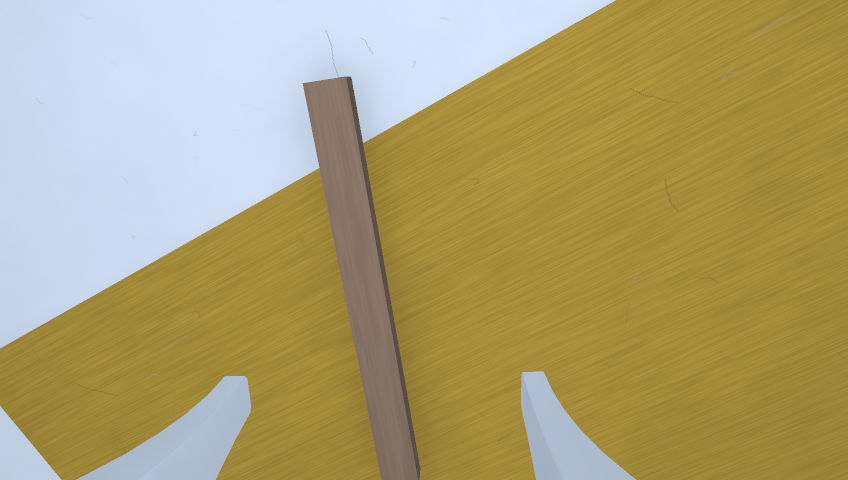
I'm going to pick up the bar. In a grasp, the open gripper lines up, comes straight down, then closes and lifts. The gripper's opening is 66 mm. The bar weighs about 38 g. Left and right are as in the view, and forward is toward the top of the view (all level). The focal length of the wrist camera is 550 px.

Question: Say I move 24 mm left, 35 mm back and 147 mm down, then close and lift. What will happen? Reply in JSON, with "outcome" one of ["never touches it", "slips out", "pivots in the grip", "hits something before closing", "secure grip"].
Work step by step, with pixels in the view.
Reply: Open fingertips: (306, 300) and (433, 297)
Their height above the table: 7 mm
Way in: clear.
The fingers overlap it by 7 mm from their tips.
Width at the pads: 20 mm
Once gripped, the pads press on it about 5° from head-on.
Weight: about 38 g
Center of mass: (368, 299), 1 mm horizontally from the middle of where it's gripped
The pads can hold that.
Answer: {"outcome": "secure grip"}
